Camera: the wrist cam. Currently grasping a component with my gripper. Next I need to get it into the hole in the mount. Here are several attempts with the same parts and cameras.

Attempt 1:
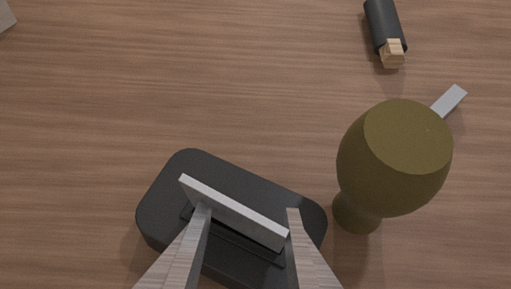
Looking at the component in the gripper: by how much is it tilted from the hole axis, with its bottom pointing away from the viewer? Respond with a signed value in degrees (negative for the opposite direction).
10

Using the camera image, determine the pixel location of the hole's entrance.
[236, 229]

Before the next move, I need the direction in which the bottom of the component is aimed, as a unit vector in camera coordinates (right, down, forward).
[0.00, 0.36, 0.93]

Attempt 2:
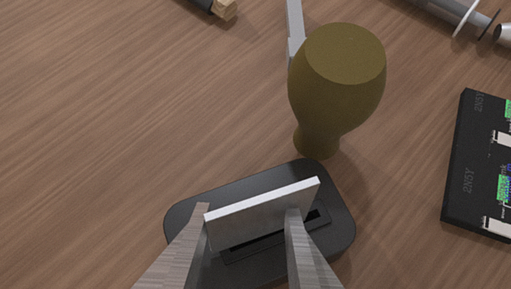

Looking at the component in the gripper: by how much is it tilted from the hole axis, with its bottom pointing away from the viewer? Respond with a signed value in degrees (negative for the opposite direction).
0

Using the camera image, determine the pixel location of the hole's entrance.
[275, 229]

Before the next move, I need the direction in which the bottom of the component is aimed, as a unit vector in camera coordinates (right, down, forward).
[-0.04, 0.49, 0.87]

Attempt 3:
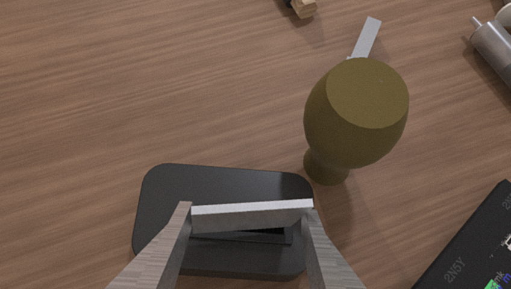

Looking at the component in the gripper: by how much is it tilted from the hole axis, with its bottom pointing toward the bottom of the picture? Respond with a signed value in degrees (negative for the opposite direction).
-5

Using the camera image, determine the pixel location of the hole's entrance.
[236, 226]

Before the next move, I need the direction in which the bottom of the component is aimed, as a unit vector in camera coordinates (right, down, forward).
[-0.12, 0.35, 0.93]

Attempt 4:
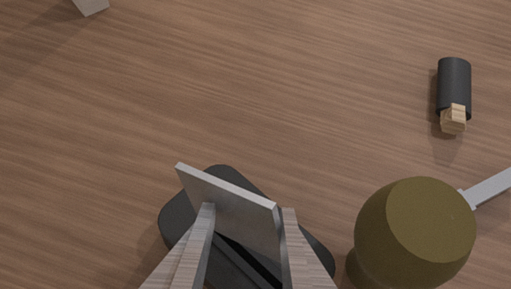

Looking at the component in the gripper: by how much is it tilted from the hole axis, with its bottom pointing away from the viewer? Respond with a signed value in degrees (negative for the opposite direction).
-10

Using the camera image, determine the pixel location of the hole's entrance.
[245, 255]

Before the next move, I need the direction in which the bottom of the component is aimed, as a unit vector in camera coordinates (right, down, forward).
[0.16, 0.66, 0.74]

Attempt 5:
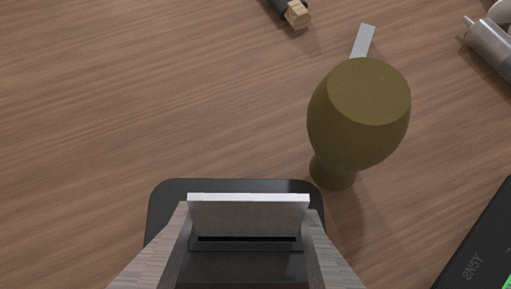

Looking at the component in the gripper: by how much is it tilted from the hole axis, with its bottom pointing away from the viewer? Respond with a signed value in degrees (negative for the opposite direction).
0

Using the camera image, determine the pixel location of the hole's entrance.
[247, 237]

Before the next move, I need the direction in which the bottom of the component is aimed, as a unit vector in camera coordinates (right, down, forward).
[-0.03, 0.49, 0.87]

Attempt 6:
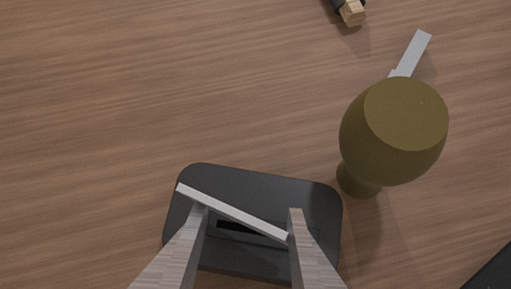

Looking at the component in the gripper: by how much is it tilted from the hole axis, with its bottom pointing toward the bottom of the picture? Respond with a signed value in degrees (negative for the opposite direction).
-8

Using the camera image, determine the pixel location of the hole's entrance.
[262, 231]

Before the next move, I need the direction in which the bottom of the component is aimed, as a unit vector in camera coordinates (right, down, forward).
[0.13, 0.28, 0.95]

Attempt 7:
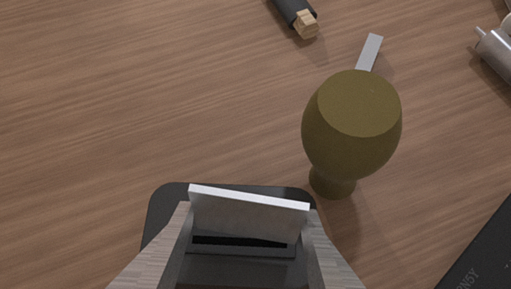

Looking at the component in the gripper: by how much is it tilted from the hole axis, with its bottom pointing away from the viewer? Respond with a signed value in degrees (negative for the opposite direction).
1

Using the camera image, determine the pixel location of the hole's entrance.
[239, 241]

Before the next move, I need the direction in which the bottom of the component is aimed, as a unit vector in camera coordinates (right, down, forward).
[-0.04, 0.49, 0.87]

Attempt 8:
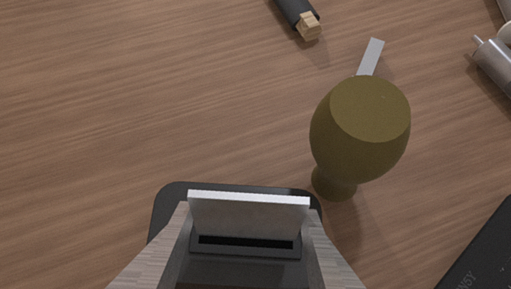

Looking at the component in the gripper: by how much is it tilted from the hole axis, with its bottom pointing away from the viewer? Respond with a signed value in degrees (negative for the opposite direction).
0

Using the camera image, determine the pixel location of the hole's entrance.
[245, 242]

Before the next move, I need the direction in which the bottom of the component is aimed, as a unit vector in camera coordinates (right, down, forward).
[-0.04, 0.49, 0.87]
